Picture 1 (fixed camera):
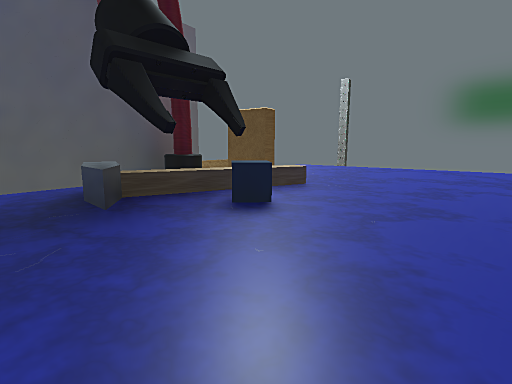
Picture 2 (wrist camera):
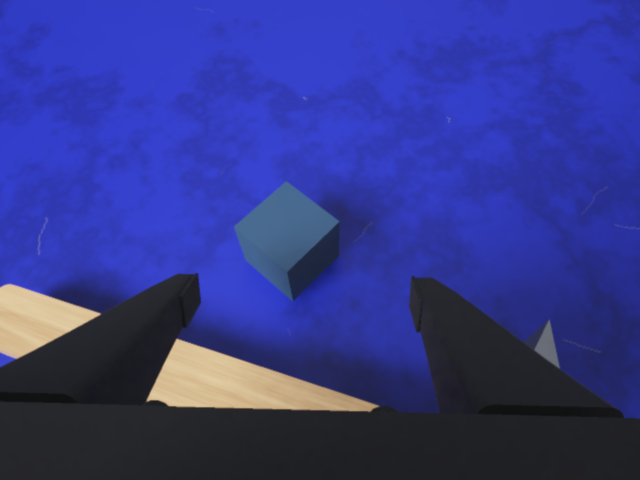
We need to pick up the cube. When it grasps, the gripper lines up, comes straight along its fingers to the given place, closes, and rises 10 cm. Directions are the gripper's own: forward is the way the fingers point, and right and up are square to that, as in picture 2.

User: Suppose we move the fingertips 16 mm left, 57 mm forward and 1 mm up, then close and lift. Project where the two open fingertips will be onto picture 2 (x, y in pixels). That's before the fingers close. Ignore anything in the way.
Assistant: (199, 222) and (351, 223)

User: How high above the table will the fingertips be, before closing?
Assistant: 16 mm

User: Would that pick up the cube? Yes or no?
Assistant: Yes
